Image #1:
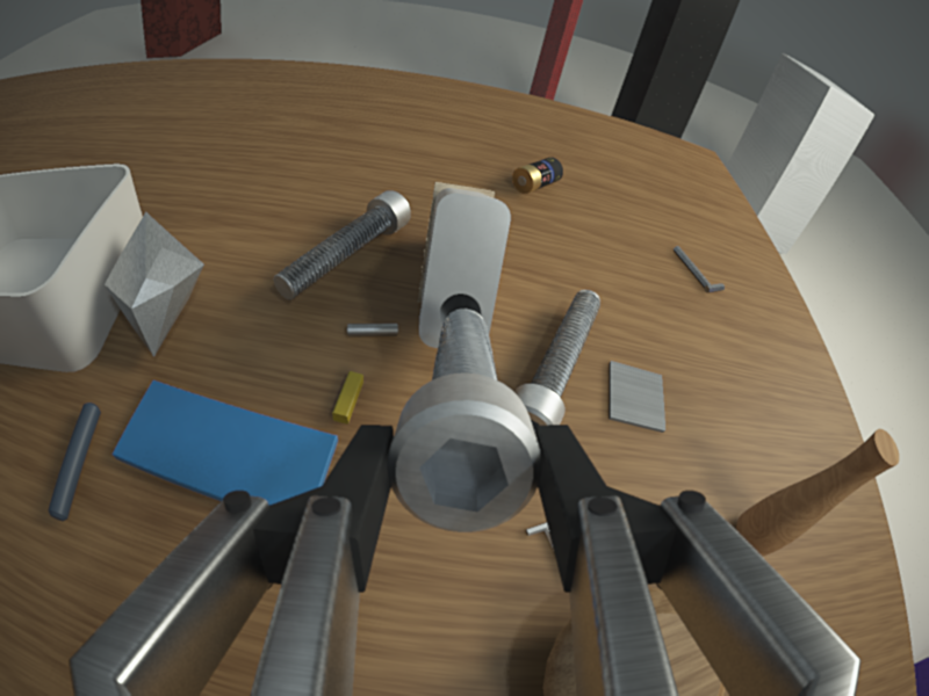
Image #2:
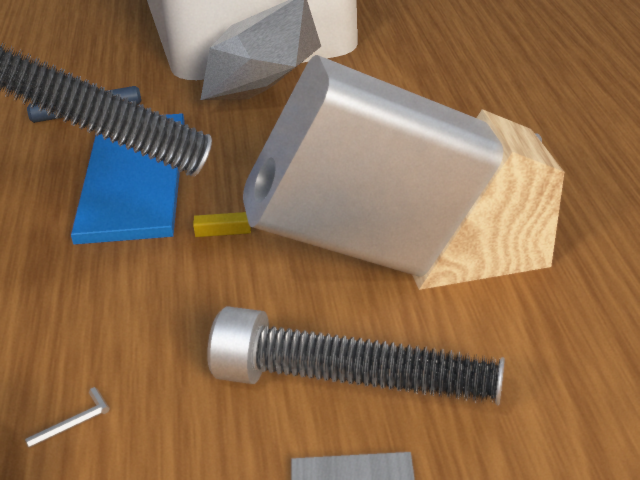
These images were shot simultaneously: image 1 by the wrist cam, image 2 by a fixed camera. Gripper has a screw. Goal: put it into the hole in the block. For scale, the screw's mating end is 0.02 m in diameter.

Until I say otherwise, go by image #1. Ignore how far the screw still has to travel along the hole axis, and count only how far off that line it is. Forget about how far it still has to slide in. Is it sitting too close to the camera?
Yes
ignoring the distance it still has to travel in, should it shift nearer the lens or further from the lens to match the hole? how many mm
further from the lens, 1.4 mm
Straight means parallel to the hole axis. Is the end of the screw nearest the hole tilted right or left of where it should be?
right
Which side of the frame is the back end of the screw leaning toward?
Left
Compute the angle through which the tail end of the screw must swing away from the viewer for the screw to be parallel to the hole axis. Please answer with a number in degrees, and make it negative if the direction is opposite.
5
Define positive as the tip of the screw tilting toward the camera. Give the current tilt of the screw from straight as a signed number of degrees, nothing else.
-5
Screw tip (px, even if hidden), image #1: (464,330)
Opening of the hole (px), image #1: (460,313)
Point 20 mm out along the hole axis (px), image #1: (462,326)
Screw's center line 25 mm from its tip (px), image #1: (464,346)
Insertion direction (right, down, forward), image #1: [-0.06, -0.35, 0.93]
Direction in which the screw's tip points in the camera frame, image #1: [0.00, -0.27, 0.96]
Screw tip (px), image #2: (201,156)
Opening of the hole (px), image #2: (264,180)
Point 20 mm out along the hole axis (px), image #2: (223,166)
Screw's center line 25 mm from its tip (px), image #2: (147,132)
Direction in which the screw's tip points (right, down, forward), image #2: [0.85, 0.36, 0.39]
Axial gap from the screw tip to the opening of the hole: 30.4 mm
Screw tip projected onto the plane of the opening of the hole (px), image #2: (266,177)
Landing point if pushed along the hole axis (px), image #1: (460,311)
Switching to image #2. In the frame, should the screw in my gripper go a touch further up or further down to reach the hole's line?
down
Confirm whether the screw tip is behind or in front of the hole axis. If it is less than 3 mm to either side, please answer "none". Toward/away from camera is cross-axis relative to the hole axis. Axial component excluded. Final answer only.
none
